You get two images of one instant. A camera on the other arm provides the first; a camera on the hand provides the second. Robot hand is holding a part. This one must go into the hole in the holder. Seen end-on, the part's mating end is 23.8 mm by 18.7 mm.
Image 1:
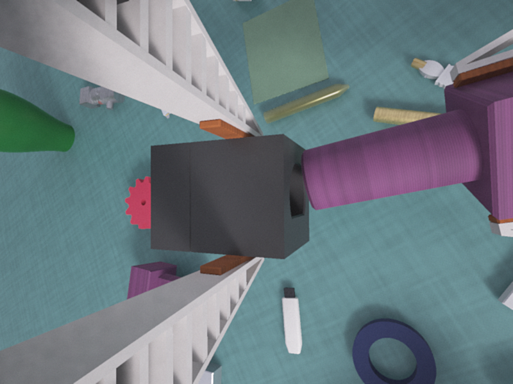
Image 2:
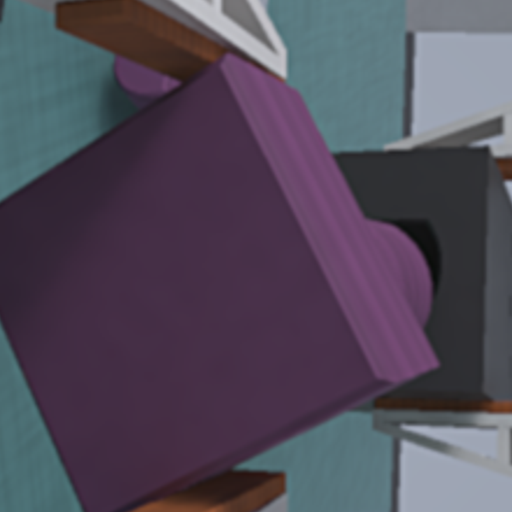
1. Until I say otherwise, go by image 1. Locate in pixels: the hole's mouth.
(298, 196)

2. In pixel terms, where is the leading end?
(309, 182)

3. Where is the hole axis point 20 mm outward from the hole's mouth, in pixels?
(354, 195)

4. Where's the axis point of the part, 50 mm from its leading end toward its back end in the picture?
(468, 146)

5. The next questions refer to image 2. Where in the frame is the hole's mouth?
(362, 266)

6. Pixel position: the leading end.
(357, 293)

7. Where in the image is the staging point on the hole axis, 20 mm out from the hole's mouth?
(329, 237)

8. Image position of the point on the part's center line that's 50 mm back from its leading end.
(240, 296)

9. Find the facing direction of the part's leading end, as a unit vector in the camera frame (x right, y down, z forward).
[0.35, 0.00, 0.93]

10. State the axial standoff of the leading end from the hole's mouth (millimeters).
4.3 mm

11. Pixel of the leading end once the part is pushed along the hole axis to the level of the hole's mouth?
(364, 298)

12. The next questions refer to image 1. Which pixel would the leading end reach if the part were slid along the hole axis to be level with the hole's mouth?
(298, 182)

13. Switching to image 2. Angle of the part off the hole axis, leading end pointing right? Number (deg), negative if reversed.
1

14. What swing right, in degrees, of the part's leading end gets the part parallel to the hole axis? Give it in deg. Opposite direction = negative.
-1

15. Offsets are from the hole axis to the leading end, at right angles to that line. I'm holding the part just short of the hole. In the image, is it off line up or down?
down

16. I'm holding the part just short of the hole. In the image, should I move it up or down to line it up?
up

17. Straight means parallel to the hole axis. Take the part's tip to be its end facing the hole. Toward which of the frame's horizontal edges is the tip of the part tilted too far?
Toward the top edge

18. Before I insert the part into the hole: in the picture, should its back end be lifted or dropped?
Lifted

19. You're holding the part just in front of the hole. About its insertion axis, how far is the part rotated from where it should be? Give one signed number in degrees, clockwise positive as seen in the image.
-27°

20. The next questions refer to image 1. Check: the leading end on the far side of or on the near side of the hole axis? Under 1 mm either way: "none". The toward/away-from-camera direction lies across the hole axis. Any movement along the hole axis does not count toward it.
none
